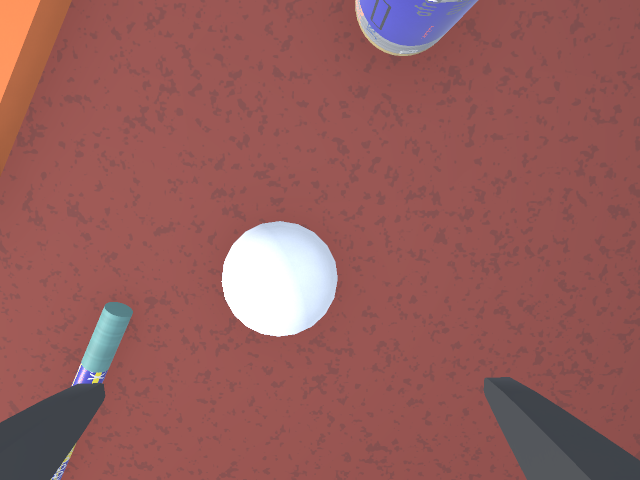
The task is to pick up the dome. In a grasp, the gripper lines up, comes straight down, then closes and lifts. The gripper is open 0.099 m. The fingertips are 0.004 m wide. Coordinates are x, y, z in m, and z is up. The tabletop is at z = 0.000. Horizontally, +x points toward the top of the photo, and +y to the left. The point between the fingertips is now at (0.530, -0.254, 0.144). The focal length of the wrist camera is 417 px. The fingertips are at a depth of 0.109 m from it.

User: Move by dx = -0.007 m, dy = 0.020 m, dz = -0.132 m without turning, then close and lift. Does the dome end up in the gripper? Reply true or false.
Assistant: true

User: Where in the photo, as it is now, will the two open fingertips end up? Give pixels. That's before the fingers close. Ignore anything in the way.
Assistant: (190, 274) and (362, 270)
